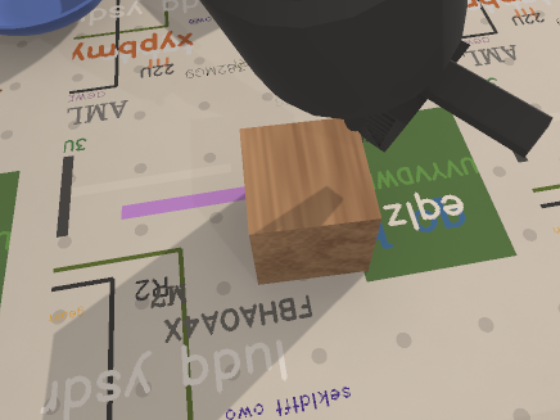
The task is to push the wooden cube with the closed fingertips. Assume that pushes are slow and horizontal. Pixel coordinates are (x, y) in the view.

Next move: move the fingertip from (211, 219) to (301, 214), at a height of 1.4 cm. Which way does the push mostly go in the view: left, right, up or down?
right

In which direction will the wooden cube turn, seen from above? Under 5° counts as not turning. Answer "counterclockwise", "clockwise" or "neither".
neither
